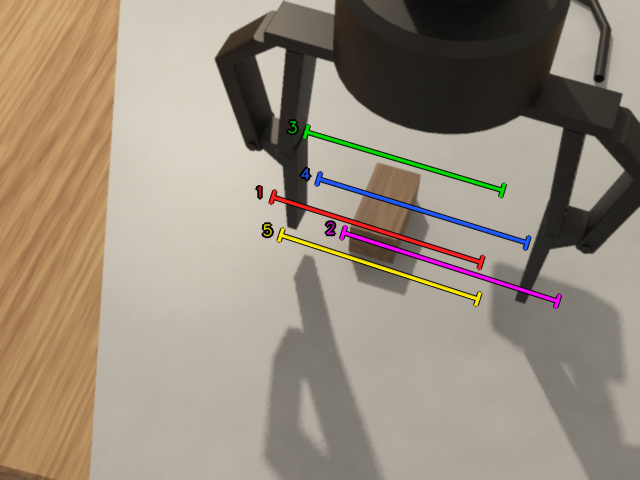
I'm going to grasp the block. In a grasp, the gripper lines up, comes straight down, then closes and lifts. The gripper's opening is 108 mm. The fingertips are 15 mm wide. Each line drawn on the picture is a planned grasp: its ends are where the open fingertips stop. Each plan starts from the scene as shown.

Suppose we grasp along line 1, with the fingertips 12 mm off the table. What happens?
It's held firmly, and lifts cleanly.

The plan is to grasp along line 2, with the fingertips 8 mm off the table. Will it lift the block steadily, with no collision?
No.

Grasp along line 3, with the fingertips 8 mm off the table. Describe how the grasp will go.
The fingers miss it, and close on air.
